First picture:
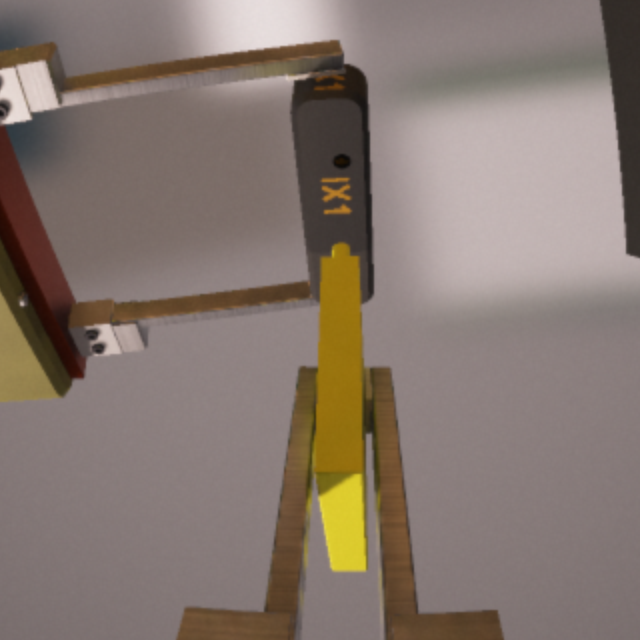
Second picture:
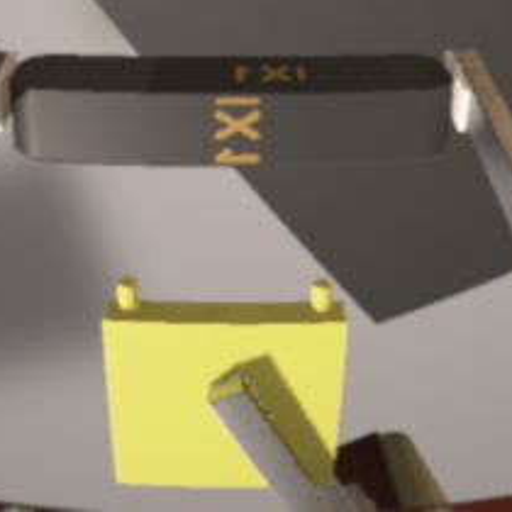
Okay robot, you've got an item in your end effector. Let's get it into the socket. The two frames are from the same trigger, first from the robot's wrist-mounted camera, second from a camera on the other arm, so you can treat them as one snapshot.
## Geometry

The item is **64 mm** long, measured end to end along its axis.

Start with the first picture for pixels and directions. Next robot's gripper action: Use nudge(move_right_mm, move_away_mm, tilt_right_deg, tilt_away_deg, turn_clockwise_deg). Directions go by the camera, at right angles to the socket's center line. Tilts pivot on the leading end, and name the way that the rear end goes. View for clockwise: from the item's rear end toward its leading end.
nudge(-0.2, -0.3, 0, 0, 0)

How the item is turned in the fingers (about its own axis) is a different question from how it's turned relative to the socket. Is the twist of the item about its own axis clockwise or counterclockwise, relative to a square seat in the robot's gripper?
counterclockwise
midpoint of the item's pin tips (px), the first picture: (345, 304)
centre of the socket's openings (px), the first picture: (345, 218)
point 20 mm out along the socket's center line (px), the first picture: (345, 264)
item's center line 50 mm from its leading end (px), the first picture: (345, 472)
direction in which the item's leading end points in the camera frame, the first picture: [0.01, -0.63, 0.78]
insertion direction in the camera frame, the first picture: [0.02, -0.63, 0.78]
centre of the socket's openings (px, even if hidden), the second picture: (225, 142)
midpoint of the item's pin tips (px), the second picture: (224, 282)
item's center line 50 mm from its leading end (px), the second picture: (224, 439)
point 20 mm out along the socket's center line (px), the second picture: (226, 226)
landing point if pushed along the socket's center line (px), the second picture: (224, 142)
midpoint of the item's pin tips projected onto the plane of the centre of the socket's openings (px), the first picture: (346, 218)

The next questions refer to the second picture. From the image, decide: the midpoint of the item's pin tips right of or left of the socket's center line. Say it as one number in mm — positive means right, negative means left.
-0.3

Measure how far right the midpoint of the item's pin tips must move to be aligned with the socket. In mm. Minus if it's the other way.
0.3
